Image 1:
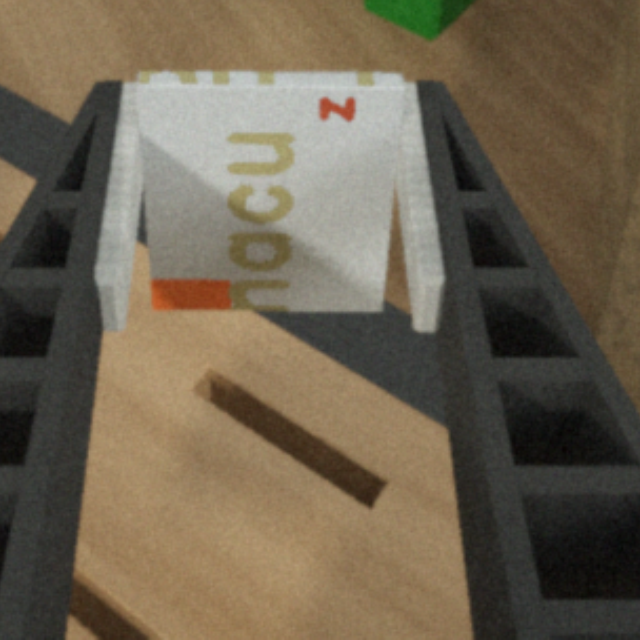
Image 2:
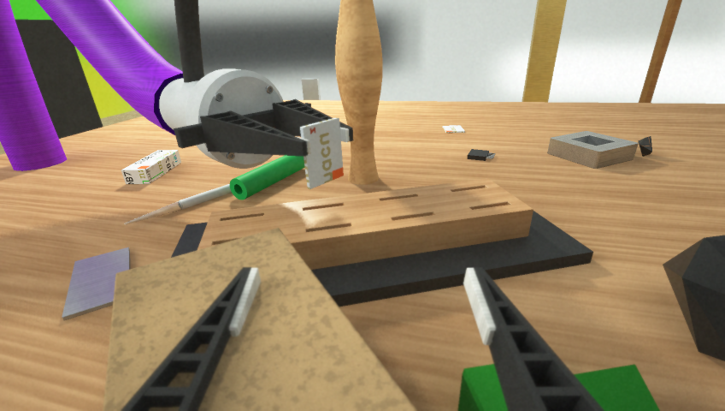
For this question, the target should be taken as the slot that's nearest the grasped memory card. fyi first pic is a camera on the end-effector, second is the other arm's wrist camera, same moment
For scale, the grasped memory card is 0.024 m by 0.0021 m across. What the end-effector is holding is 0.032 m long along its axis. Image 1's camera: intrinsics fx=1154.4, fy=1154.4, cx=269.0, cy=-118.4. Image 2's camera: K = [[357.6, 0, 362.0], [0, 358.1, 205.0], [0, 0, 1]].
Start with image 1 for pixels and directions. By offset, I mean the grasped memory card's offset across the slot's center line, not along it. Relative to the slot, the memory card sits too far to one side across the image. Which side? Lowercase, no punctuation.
left
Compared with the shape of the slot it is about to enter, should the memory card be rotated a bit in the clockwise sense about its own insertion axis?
Yes
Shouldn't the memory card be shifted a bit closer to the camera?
No
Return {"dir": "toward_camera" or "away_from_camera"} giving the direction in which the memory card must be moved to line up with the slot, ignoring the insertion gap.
{"dir": "away_from_camera"}
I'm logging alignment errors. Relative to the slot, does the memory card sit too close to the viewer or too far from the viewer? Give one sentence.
It sits too close to the viewer.
